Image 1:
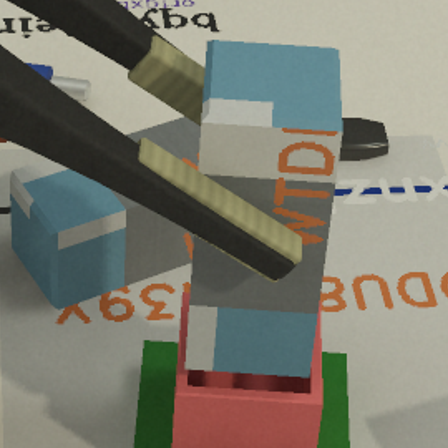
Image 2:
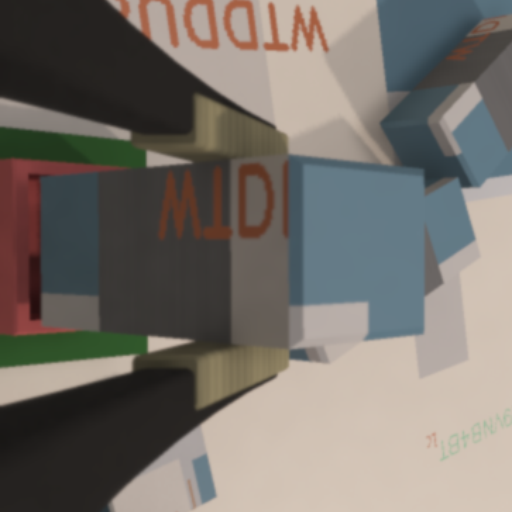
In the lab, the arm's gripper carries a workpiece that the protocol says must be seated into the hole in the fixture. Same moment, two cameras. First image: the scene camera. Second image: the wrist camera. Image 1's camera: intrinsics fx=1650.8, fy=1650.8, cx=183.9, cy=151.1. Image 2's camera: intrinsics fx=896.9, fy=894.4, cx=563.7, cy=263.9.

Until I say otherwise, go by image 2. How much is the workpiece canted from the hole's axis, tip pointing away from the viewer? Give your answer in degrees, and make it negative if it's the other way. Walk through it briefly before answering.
If it were straight, the workpiece would be seen about 29° from end-on
It's seen about 29° from end-on
Its tail end leans 29 - 29 = 0°
Answer: 0
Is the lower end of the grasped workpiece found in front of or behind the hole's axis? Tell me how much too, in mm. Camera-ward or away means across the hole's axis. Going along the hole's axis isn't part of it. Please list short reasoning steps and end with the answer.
Image 2: tip at [110, 251], hole at [101, 247]
Image 1: tip at [247, 333], hole at [250, 345]
Let g be the gap along the axis, d the offset away from image 2's camera, and s the offset downward in image 2
s ≈ 0.7 mm
In image 2 it looks 1.2 mm out along the axis: 0.48 g + 0.88 d = 1.2
In image 1 it looks 2.2 mm out along the axis: 0.7 g + 0.04 d - 0.71 s = 2.2
Solving: g = 3.9 mm, d = -0.8 mm
Answer: In front, 0.8 mm
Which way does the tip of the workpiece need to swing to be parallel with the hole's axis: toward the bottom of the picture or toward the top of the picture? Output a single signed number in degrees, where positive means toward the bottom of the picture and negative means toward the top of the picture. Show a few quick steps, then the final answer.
Tip at [110, 251]
50 mm back along its center line: [308, 251]
If it were straight, that would be at [307, 252]
The difference has a component of 0.4 px toward the top of the picture
At about 7.26 px/mm, that's 0.4 / 7.26 = 0.1 mm
Its tail end leans asin(0.1 / 50) = 0° that way
Answer: 0
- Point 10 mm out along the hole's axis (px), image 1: [253, 308]
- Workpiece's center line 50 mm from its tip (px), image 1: [267, 132]
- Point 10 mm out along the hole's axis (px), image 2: [134, 247]
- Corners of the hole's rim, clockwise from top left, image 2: [28, 173], [165, 182], [166, 312], [29, 320]
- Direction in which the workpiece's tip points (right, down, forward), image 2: [-0.83, -0.01, 0.56]
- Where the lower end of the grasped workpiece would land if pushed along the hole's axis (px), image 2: [97, 251]
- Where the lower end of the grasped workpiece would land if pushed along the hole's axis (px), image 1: [246, 347]
